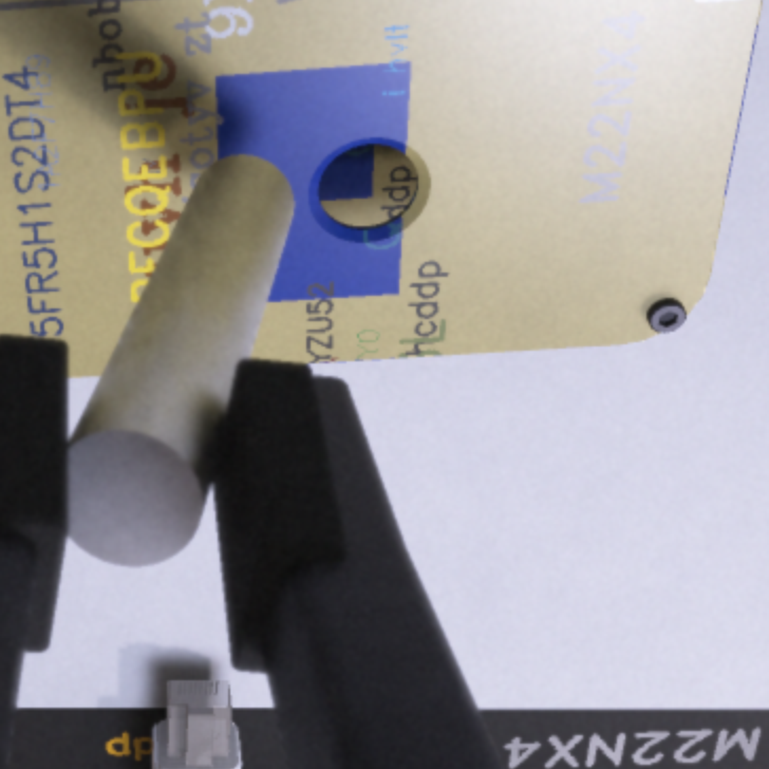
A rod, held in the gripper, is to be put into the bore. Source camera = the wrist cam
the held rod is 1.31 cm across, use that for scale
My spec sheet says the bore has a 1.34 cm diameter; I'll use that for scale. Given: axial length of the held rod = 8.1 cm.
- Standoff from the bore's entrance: 10.8 mm
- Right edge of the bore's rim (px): (419, 179)
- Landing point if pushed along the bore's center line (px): (236, 161)
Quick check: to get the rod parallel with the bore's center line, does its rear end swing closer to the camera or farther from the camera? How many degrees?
Farther, 16°
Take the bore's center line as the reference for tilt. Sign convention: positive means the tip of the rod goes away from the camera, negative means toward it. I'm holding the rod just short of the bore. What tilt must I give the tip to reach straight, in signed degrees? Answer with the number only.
-16
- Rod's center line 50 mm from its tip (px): (182, 356)
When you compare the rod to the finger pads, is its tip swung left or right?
Right
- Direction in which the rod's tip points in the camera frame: [0.24, -0.41, 0.88]
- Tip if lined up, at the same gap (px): (381, 234)
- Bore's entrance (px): (369, 191)
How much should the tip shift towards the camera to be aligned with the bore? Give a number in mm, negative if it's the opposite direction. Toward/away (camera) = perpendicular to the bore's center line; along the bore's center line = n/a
-9.2
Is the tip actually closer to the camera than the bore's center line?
Yes
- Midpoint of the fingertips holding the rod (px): (141, 411)
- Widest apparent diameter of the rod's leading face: 102 px
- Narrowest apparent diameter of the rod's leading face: 97 px
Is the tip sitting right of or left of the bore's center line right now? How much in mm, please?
Left, 16.2 mm
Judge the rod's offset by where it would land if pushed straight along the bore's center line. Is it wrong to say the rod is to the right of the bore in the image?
Yes
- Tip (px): (242, 204)
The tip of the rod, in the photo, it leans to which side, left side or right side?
right
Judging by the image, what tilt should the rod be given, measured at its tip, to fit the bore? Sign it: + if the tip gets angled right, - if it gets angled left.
-8°
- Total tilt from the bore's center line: 18°
